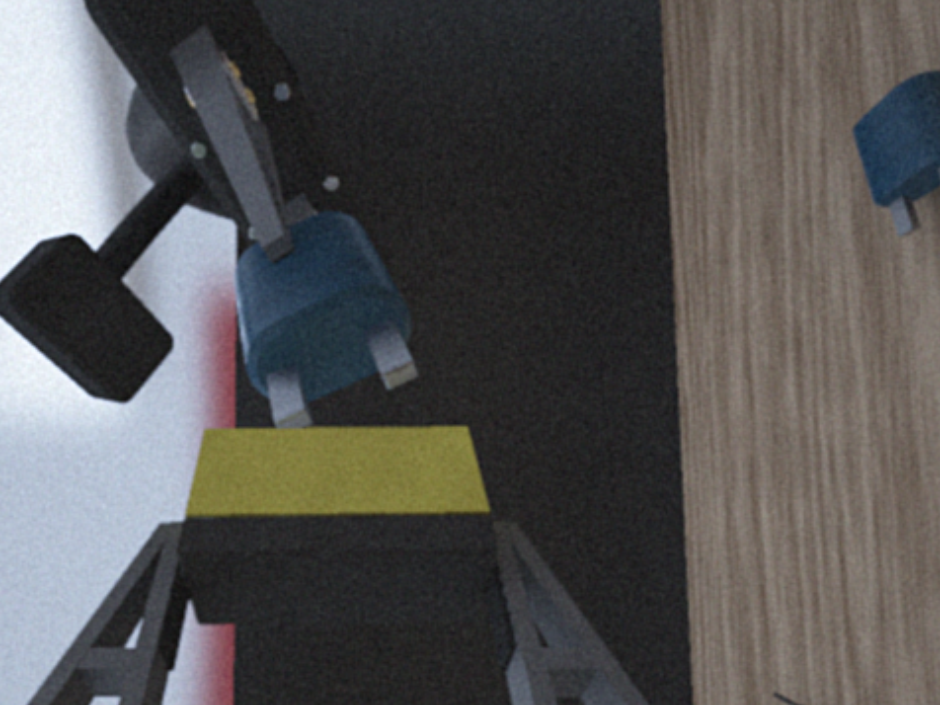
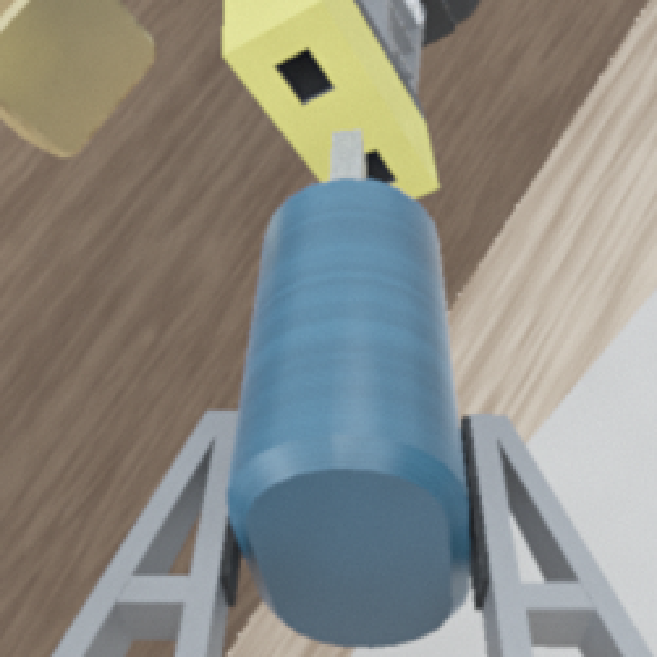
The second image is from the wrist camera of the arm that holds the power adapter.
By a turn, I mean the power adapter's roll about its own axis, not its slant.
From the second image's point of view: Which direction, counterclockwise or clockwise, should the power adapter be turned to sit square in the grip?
Clockwise
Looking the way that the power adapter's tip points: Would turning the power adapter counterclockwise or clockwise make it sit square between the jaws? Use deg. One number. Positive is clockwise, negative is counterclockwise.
7
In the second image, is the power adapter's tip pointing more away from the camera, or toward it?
Away
